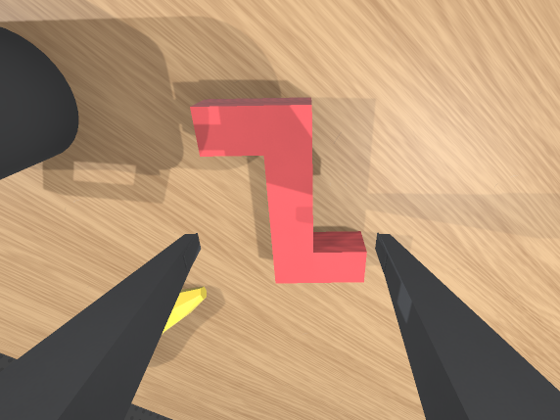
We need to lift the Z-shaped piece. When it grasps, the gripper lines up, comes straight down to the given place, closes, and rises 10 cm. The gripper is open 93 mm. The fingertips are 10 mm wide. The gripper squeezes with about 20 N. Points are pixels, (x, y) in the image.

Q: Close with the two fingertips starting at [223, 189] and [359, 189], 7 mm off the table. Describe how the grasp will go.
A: It's held firmly, and lifts cleanly.
